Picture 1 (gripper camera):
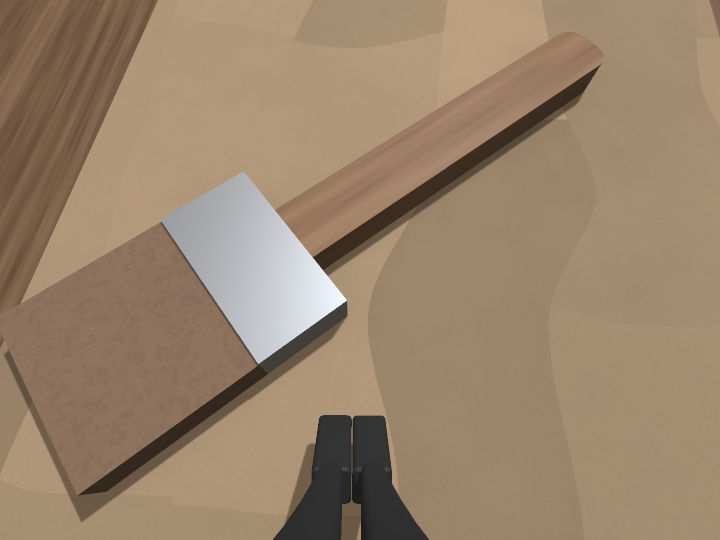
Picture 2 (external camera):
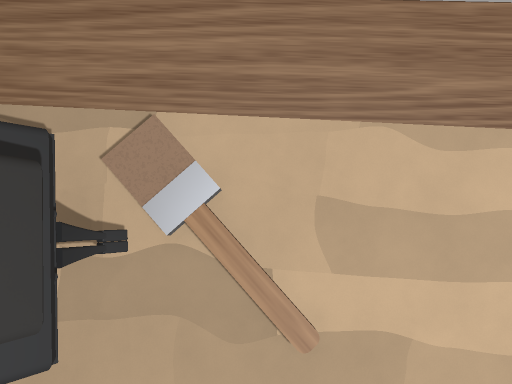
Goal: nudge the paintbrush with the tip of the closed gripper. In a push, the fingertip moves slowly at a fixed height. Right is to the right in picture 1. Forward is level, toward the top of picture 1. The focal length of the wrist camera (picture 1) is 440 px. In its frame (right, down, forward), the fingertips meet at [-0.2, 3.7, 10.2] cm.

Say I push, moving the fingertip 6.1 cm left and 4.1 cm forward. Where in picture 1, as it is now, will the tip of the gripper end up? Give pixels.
[123, 265]

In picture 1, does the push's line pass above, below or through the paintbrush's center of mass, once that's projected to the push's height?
Below it

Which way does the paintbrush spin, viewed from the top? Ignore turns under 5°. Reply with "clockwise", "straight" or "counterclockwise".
clockwise

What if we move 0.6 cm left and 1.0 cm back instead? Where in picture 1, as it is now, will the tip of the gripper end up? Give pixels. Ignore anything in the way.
[325, 476]

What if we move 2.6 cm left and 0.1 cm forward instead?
[238, 424]

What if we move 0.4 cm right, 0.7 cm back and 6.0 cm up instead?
[393, 471]
